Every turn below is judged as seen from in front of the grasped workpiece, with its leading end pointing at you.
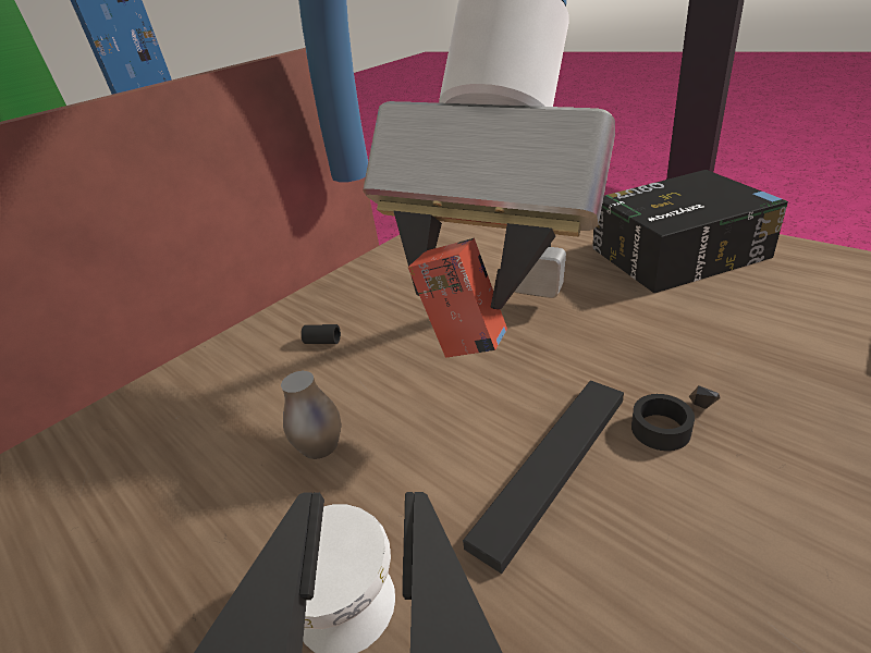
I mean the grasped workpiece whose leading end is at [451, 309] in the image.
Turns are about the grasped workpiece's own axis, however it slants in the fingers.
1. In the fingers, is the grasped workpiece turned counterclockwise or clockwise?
Counterclockwise
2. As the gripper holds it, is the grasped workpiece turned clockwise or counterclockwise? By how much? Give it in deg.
Counterclockwise, 22°
